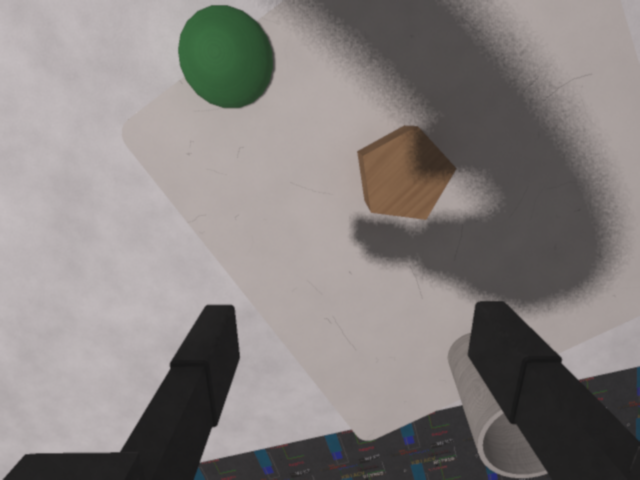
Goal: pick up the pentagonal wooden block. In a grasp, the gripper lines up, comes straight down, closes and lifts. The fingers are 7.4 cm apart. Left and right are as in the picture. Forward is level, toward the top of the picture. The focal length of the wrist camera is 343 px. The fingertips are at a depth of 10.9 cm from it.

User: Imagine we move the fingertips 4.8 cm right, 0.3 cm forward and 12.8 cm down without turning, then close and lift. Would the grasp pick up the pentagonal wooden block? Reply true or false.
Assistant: false

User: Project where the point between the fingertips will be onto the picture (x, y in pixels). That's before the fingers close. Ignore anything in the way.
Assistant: (408, 215)
